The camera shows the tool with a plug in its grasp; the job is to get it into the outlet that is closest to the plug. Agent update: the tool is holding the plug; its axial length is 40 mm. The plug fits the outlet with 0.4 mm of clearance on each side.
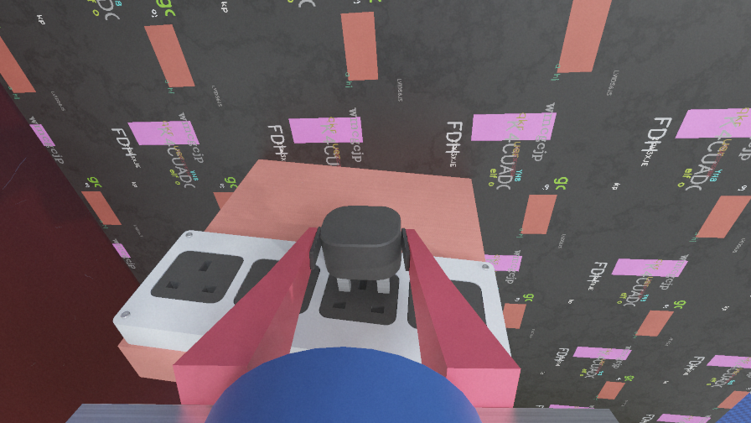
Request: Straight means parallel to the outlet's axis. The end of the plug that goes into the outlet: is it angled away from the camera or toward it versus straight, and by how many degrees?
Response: Toward the camera, 2°

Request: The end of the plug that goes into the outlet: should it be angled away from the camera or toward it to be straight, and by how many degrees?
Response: Away from the camera, 2°

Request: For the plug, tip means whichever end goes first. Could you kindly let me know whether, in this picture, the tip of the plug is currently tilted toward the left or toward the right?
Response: The tip is tilted toward the right.

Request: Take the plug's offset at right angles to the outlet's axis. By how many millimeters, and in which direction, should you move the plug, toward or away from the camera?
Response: 5 mm toward the camera

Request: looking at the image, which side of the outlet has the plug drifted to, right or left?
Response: right

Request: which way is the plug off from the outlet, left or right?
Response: right
